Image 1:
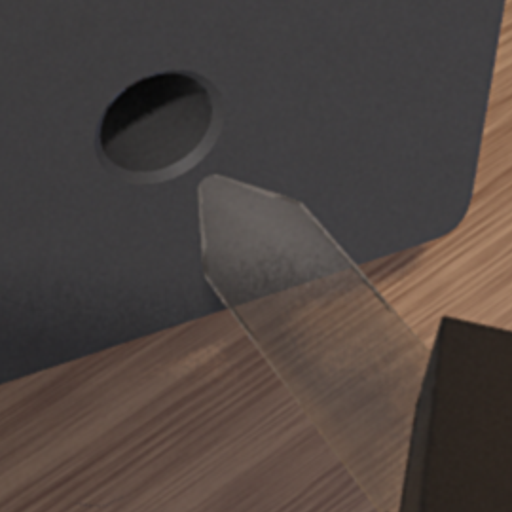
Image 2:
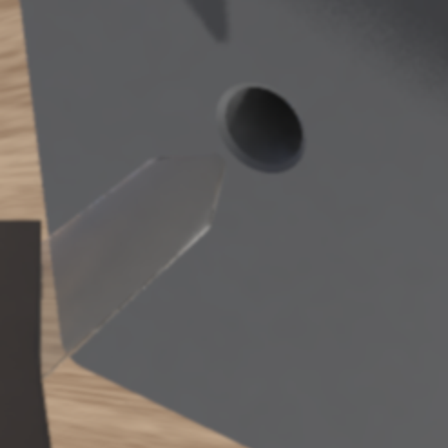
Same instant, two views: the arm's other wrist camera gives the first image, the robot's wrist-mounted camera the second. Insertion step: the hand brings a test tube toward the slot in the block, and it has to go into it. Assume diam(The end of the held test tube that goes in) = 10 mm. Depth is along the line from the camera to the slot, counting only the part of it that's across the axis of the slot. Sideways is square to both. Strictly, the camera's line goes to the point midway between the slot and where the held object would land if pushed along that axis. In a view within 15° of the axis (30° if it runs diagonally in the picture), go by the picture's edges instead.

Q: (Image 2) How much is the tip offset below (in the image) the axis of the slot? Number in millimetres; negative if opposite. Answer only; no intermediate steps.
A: -0.2

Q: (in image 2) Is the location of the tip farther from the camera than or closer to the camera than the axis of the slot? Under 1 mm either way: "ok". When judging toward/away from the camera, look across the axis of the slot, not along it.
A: ok
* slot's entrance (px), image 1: (161,128)
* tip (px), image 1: (211,186)
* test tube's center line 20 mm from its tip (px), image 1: (324,327)
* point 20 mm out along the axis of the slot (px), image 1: (263,255)
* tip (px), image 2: (216,162)
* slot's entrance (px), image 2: (259,128)
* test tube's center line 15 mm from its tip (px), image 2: (143,223)
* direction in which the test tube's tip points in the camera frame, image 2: [0.64, -0.39, 0.67]
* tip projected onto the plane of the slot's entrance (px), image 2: (257,128)
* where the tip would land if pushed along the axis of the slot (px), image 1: (164,127)
